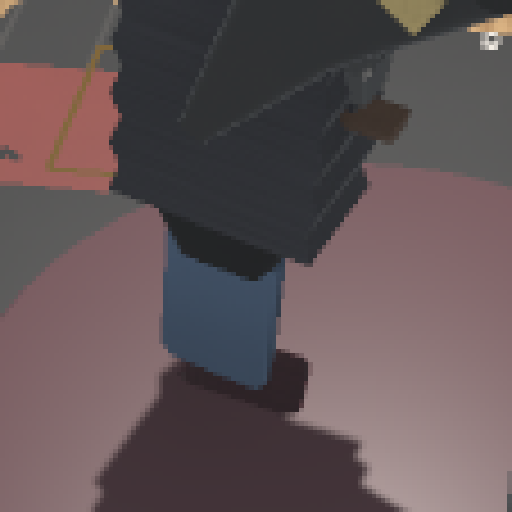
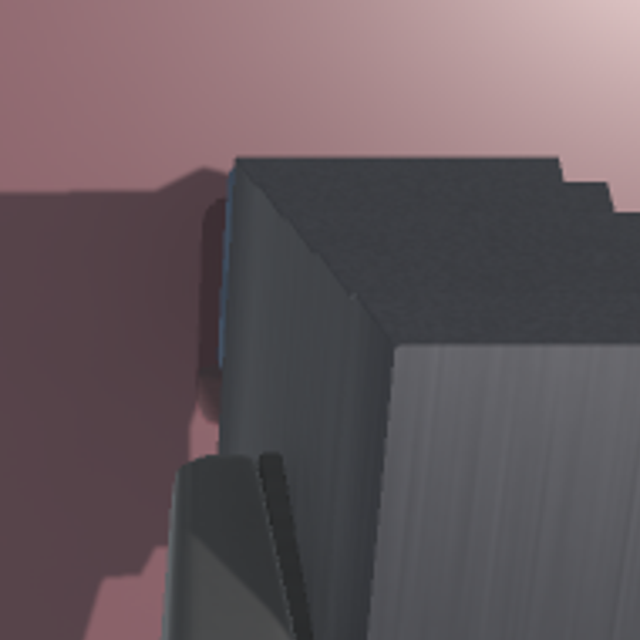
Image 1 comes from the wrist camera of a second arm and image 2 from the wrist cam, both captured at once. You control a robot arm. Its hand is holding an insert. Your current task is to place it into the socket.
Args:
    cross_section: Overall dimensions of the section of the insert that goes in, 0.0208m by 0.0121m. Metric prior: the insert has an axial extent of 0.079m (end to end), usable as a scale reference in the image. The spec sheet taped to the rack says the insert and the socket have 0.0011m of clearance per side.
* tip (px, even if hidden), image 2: (280, 263)
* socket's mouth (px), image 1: (252, 371)
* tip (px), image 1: (225, 353)
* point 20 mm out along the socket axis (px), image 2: (310, 356)

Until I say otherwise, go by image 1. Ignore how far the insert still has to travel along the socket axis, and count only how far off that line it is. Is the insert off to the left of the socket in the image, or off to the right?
It's off to the left.
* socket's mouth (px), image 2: (272, 314)

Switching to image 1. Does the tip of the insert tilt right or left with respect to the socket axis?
left

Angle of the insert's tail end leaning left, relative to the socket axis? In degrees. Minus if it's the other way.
-5
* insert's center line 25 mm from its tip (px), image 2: (338, 338)
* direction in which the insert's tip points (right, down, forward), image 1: [-0.12, 0.72, 0.69]
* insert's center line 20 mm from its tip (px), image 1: (233, 269)
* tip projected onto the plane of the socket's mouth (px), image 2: (277, 260)
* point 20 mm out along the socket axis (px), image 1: (250, 286)
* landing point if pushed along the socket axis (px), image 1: (225, 362)

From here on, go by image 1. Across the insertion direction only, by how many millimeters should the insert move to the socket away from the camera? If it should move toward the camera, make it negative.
-2.7 mm

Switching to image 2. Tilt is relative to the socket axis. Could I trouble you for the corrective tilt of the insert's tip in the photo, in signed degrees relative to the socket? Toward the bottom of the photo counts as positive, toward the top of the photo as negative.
+5°

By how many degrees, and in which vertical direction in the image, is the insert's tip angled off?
5° up

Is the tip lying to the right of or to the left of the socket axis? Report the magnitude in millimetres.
0.2 mm right

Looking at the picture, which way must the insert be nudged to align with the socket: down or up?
Down

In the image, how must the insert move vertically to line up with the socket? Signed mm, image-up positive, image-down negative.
-5.4 mm

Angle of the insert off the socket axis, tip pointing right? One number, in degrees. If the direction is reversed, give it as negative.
-2

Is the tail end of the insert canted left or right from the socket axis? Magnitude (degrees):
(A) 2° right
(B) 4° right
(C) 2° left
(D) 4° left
A
